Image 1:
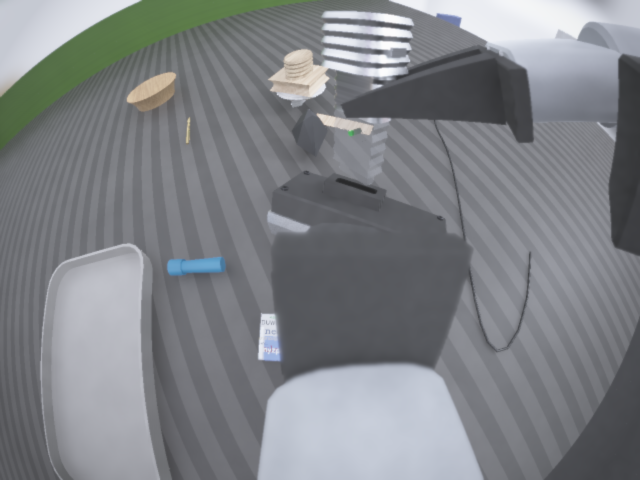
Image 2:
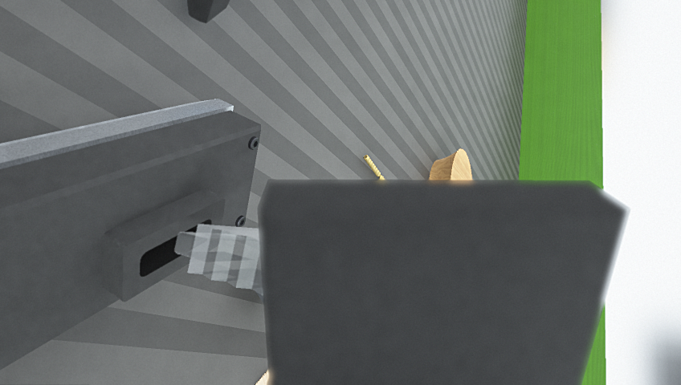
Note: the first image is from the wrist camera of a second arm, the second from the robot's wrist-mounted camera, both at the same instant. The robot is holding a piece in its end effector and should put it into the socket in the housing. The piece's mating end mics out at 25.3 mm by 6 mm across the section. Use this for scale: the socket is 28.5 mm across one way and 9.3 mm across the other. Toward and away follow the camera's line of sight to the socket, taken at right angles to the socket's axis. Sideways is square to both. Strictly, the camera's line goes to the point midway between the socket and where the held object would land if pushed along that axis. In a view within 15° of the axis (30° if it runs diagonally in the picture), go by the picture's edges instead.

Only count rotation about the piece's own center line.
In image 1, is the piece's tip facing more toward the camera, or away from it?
Away
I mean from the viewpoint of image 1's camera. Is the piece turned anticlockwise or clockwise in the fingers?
Clockwise
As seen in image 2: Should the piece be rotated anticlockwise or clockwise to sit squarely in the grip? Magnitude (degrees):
27.0° anticlockwise
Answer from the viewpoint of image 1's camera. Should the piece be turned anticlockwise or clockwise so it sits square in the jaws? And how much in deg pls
27.0° anticlockwise
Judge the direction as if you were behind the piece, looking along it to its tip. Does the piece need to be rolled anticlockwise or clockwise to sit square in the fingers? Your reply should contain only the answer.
Anticlockwise
